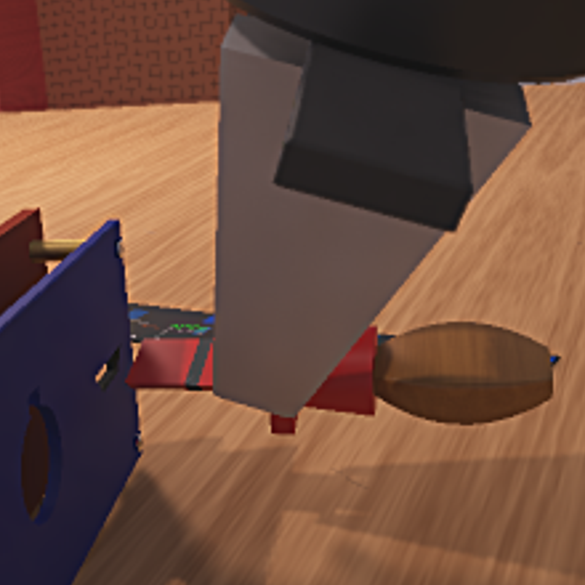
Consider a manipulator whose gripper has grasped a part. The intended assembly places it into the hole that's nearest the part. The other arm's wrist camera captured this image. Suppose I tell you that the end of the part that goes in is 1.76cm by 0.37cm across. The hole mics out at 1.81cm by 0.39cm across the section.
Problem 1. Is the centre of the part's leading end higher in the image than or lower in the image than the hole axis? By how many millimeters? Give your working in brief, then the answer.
Leading end at (135, 367), hole at (109, 371)
Gap along the axis ≈ 5.0 mm
Pushed straight in, it lands at (113, 367)
Its miss has a component of 4.0 px toward the top of the picture
Scale that way ≈ 4.6 px/mm
Offset = 4.0 / 4.6 = 0.9 mm
Final answer: 0.9 mm higher
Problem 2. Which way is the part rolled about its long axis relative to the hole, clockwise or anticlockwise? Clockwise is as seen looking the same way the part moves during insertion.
Anticlockwise
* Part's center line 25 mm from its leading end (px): (250, 368)
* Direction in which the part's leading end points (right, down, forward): [-0.94, -0.01, 0.34]
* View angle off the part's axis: 74°
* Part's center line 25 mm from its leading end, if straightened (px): (251, 367)
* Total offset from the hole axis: 3.0 mm
